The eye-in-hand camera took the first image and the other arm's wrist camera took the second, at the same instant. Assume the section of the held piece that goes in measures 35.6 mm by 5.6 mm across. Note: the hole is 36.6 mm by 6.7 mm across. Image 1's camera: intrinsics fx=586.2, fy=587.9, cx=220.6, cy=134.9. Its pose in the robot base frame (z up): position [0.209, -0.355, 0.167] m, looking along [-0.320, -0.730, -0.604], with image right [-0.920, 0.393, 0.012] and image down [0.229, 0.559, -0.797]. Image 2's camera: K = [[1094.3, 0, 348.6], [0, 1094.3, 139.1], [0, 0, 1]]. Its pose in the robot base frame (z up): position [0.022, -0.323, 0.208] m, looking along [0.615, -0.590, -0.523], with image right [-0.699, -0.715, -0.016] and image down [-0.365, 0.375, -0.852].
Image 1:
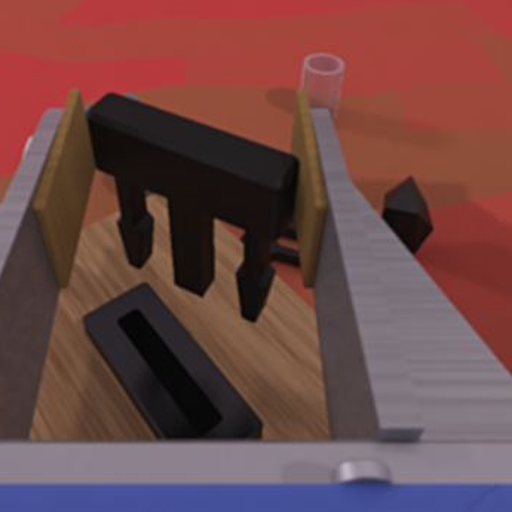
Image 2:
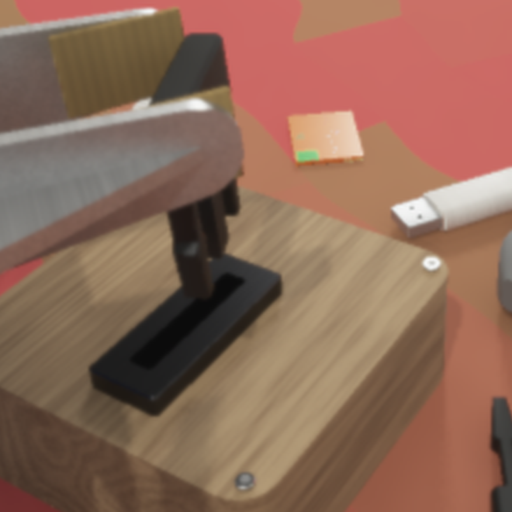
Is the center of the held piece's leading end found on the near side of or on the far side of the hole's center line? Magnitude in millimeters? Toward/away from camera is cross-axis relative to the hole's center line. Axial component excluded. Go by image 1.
Far side, 5 mm

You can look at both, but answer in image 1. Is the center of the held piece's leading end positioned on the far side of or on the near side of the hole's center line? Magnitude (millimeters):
Far side, 5 mm

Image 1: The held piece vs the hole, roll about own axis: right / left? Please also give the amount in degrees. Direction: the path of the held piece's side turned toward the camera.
Right, 24 deg

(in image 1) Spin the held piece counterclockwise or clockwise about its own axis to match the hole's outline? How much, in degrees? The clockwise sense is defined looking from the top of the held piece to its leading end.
Clockwise, 24 deg

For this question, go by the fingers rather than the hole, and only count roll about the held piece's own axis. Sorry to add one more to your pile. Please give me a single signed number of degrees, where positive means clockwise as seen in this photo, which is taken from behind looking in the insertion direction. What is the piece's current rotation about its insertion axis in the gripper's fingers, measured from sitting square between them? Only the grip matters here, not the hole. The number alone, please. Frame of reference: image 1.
28

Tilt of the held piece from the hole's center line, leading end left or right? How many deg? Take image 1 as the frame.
Right, 1 deg

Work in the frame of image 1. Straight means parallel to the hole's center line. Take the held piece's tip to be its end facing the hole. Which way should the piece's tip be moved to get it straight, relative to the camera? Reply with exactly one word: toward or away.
toward

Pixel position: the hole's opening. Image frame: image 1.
(166, 366)

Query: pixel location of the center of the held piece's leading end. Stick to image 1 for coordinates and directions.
(194, 283)

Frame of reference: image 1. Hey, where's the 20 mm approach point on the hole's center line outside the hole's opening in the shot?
(161, 314)

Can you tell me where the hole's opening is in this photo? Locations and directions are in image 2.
(190, 318)

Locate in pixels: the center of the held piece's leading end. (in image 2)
(213, 250)

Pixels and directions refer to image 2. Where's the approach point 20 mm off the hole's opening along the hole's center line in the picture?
(181, 249)

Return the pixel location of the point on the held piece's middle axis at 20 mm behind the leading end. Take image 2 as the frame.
(199, 174)

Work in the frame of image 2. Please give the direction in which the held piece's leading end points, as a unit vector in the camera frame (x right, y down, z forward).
[0.08, 0.84, 0.53]

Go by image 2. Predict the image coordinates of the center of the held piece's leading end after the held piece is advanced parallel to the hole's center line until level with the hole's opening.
(222, 330)

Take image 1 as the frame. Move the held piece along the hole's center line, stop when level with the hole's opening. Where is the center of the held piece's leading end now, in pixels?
(196, 344)

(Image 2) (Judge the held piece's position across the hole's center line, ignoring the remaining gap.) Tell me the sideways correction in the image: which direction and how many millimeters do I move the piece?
Left, 7 mm

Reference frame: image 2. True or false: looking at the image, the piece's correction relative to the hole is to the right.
False
